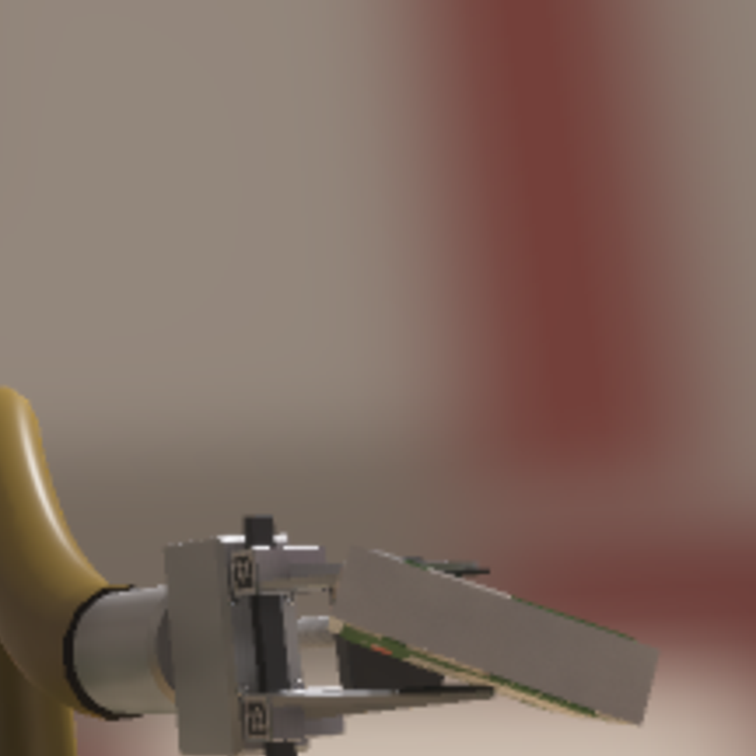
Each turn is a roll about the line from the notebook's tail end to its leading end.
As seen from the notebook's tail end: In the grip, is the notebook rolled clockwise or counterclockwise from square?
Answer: counterclockwise
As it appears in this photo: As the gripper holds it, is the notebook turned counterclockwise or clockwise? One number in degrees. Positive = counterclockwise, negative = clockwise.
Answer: -23
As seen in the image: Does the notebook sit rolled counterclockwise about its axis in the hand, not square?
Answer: no
